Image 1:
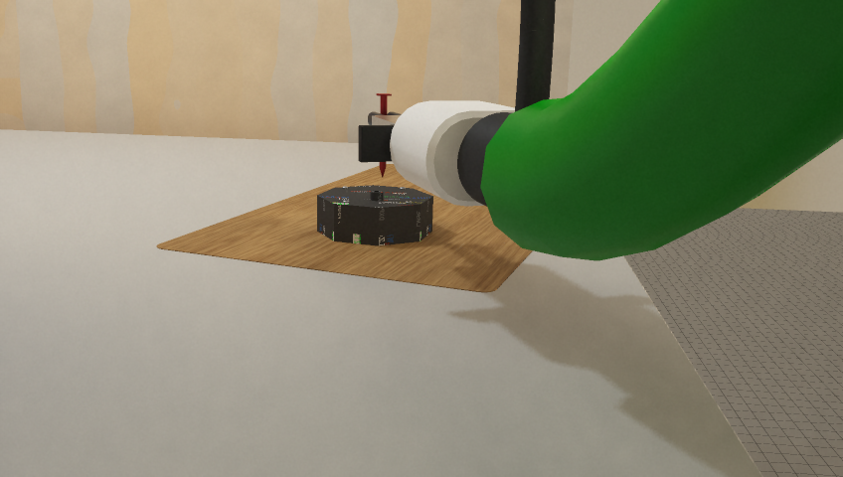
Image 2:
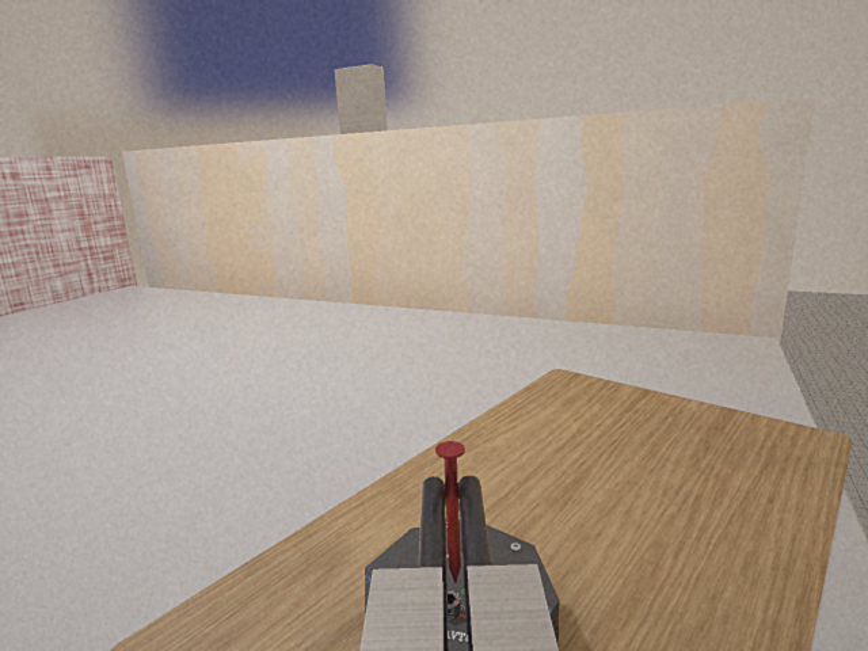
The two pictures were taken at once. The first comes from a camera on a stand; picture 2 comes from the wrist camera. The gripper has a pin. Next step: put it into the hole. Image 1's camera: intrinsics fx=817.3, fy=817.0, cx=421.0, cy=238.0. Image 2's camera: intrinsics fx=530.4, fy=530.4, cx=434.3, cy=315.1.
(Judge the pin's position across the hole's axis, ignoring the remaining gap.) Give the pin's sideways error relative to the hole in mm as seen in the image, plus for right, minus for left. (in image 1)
+3.6 mm
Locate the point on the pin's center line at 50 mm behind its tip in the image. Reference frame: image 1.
(383, 99)
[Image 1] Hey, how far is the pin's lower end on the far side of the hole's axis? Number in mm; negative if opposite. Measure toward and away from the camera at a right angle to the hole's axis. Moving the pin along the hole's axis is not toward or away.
-2.1
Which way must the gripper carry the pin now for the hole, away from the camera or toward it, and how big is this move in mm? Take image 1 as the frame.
Away from the camera, 2.1 mm.
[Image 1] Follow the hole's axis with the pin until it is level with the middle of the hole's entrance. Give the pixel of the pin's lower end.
(382, 192)
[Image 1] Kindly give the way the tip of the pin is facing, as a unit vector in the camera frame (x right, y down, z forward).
[-0.03, 0.97, 0.24]
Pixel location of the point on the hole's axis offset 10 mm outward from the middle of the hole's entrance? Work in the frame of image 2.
(447, 576)
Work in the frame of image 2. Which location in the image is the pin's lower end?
(455, 582)
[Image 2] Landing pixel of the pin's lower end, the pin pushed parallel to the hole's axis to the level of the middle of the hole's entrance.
(456, 605)
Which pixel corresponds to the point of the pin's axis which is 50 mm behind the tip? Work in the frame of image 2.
(450, 457)
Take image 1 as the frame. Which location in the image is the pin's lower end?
(382, 177)
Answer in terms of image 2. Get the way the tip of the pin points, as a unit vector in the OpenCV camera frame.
[0.04, 0.96, 0.27]
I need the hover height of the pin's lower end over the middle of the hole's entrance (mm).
10.0 mm
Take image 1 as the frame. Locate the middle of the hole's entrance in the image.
(376, 191)
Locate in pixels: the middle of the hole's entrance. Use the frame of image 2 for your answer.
(448, 598)
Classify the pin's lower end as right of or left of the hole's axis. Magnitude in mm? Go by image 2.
Right, 2.7 mm
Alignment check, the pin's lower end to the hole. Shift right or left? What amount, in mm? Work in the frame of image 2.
Left, 2.7 mm
